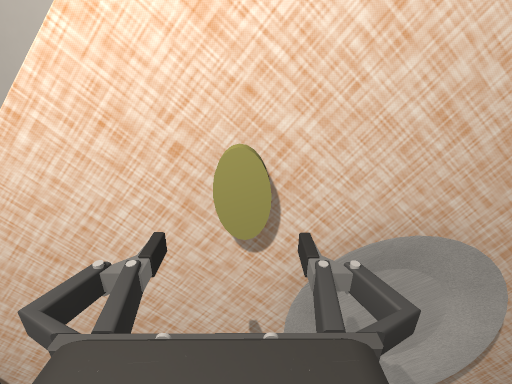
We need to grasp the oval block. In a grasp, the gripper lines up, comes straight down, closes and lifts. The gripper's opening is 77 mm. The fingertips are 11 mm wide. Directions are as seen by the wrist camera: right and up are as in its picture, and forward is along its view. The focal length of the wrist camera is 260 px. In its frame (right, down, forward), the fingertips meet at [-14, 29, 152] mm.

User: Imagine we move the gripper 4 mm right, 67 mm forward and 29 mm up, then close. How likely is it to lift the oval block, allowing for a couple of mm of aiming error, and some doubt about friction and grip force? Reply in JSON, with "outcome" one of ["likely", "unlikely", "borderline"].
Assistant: {"outcome": "likely"}

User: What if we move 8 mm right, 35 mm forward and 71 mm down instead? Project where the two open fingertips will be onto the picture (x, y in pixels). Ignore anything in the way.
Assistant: [193, 331] and [300, 330]

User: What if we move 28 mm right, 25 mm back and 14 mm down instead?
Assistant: [206, 280] and [363, 280]
